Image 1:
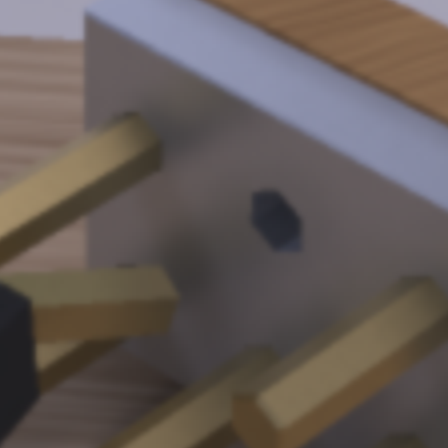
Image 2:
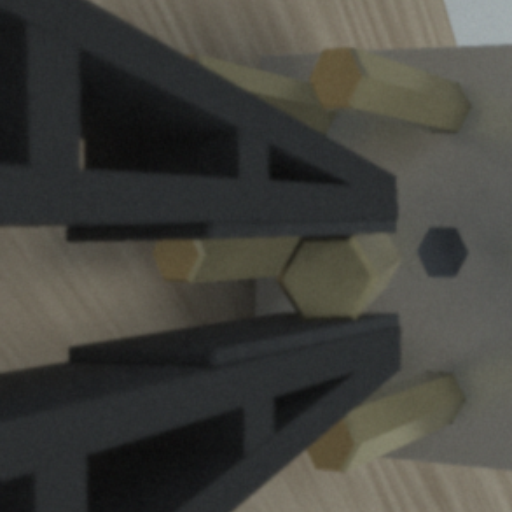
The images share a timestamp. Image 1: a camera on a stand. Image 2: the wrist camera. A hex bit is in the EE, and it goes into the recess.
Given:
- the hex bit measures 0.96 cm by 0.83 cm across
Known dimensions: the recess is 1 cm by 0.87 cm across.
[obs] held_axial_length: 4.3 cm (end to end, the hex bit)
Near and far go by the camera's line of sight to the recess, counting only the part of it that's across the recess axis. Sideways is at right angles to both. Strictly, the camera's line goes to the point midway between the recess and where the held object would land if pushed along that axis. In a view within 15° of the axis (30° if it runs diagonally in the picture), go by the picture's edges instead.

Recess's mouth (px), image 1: (276, 221)
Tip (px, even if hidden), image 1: (151, 301)
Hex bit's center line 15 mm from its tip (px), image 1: (74, 306)
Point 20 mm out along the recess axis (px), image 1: (168, 291)
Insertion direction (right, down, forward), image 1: [0.74, -0.45, 0.50]
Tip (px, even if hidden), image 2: (368, 259)
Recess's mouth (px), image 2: (442, 252)
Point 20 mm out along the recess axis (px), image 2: (377, 256)
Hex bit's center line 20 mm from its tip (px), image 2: (353, 266)
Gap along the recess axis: 23.3 mm
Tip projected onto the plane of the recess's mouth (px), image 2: (445, 254)
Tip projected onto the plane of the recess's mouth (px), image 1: (278, 219)

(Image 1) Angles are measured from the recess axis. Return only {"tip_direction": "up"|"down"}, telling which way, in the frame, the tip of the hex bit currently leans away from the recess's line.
{"tip_direction": "down"}

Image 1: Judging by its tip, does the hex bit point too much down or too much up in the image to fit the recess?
down

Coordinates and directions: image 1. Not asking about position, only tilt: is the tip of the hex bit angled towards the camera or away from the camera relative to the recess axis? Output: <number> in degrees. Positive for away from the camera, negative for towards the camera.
22

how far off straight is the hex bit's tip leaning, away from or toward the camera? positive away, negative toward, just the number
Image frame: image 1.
+22°

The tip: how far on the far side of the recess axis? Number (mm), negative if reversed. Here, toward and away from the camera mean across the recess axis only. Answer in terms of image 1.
-0.6

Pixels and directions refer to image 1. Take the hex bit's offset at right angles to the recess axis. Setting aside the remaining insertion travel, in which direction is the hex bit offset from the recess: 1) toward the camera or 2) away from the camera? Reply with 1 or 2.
1

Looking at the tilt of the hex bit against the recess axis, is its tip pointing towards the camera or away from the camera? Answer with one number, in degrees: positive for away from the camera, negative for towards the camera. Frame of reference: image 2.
28
